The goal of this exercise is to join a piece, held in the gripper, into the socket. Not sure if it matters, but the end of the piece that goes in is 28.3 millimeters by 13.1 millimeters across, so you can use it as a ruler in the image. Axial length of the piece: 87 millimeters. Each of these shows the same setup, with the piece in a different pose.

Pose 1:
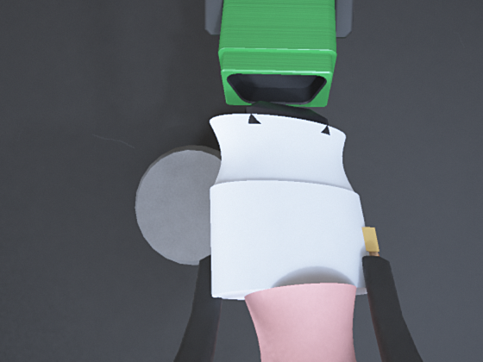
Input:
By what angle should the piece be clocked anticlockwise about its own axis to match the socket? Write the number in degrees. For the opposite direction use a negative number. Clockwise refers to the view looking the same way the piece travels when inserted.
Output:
+25

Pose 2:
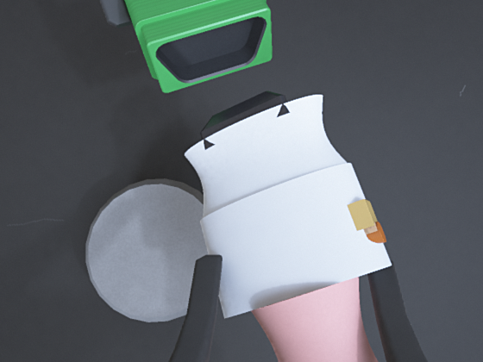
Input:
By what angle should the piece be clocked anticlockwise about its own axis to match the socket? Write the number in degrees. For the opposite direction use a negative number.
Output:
-25

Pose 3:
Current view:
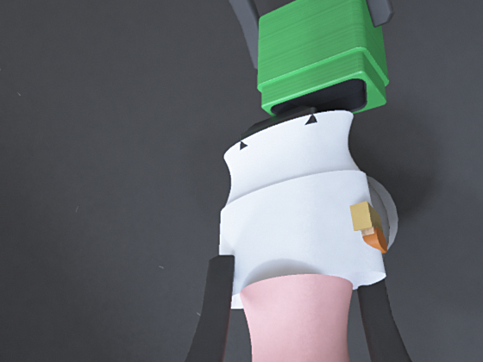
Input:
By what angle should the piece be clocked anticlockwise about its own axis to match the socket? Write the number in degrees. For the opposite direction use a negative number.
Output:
+3

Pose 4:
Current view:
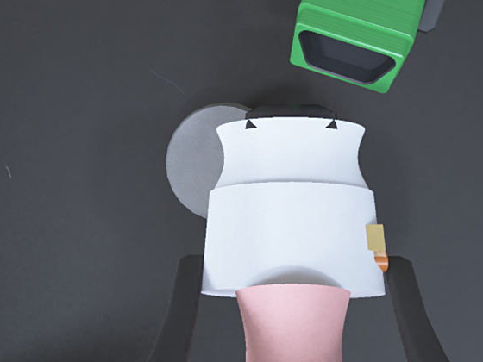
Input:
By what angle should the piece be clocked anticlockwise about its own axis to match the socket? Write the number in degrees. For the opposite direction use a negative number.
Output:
-4

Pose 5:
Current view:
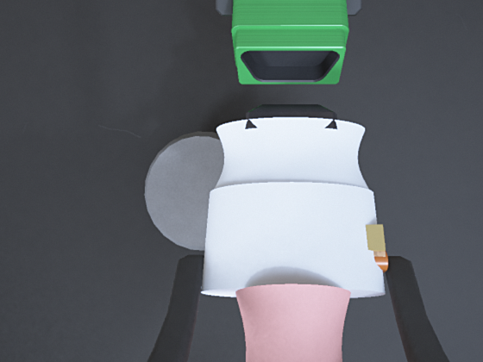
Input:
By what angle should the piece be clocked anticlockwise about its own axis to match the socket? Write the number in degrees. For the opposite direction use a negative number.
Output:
0

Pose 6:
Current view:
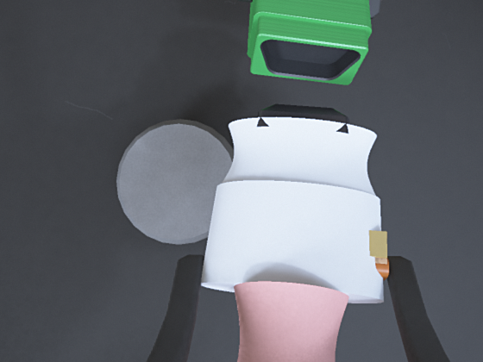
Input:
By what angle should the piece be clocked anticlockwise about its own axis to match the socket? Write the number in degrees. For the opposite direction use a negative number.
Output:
-10

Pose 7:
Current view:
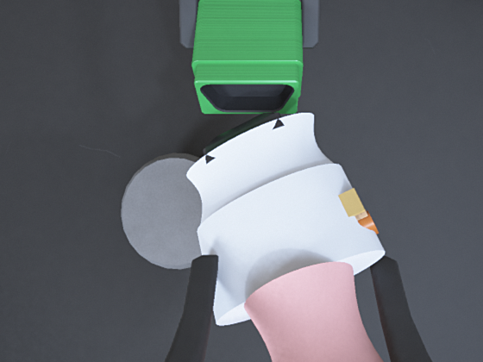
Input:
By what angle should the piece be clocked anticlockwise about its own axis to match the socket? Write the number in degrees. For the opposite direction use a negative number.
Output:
-20
